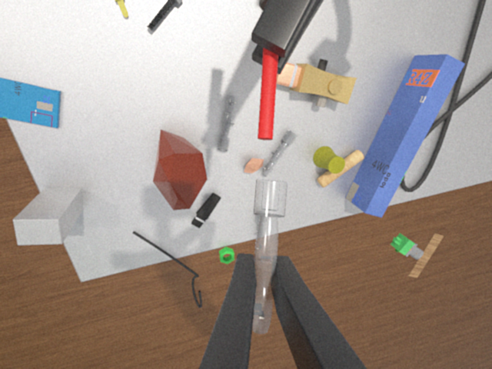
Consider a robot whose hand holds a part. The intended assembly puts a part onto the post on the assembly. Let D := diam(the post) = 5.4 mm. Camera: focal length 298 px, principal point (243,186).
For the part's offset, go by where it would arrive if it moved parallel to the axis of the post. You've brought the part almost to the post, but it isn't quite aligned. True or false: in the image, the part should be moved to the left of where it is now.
True

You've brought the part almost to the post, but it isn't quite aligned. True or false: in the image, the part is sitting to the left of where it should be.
False

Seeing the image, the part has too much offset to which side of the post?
The right
